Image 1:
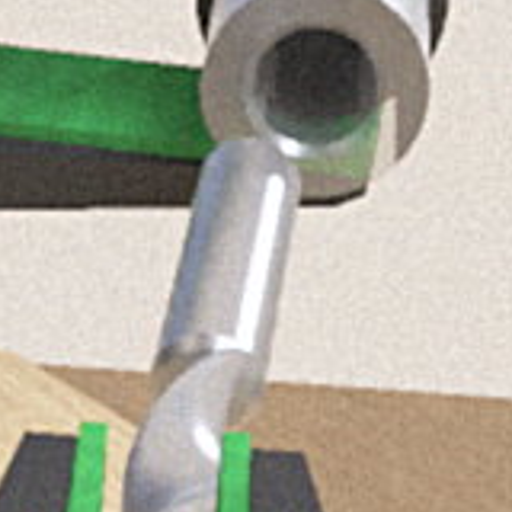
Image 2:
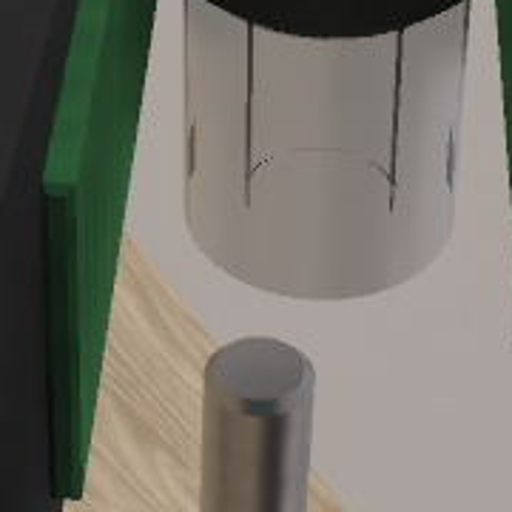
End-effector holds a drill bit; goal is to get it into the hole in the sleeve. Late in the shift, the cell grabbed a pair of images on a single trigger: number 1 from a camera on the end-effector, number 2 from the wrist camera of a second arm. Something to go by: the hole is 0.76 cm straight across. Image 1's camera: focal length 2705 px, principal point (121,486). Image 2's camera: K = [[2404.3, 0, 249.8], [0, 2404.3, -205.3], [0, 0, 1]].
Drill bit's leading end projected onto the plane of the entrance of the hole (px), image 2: (262,245)
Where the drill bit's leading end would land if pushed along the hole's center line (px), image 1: (257,128)
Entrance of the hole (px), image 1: (314,90)
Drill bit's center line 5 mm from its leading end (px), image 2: (256,438)
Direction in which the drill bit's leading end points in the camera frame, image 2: [0.03, -0.87, -0.50]
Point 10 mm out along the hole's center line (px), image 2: (314,346)
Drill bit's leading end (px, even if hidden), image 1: (251,180)
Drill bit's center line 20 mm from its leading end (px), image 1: (218,331)
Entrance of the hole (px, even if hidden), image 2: (319,204)
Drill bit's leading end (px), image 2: (259,367)
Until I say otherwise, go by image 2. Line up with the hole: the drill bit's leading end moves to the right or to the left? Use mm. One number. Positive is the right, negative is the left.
+2.8
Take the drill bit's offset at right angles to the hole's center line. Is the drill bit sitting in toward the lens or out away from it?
in
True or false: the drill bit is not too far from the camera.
True
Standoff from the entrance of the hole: 8.4 mm
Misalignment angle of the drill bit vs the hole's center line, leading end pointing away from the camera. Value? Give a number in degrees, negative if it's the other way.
+2
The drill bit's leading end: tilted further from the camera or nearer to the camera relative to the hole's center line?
Further
